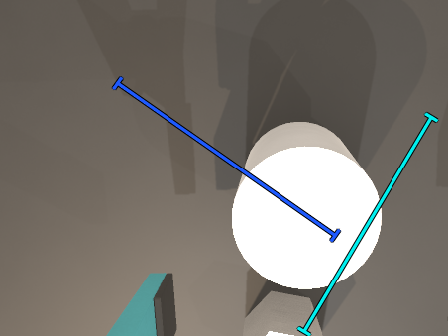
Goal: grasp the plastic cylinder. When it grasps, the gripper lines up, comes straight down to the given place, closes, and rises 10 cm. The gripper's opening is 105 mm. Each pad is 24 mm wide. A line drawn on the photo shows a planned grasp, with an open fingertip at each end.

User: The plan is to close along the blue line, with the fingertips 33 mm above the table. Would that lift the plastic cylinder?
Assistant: No.
